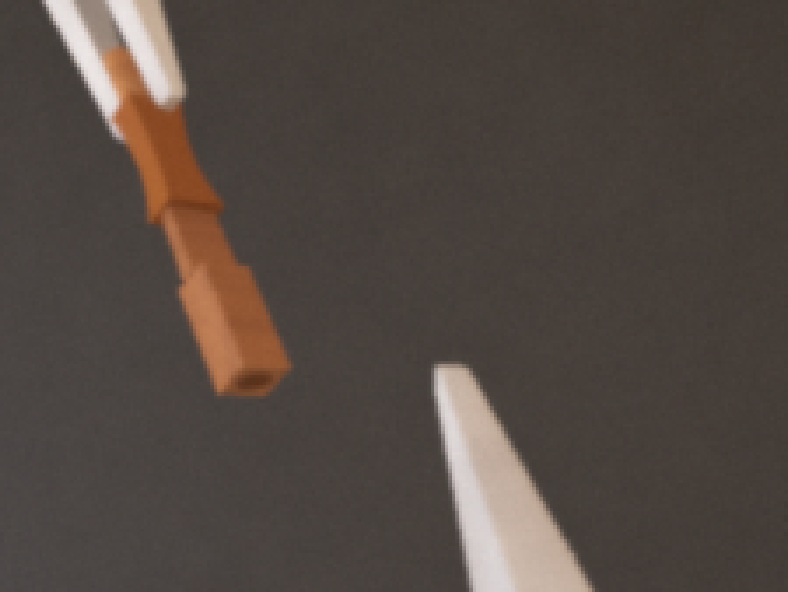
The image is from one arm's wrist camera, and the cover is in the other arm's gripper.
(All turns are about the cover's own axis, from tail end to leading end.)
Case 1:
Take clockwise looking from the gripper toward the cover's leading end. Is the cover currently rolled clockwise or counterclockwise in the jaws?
clockwise
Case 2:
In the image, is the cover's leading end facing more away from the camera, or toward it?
toward
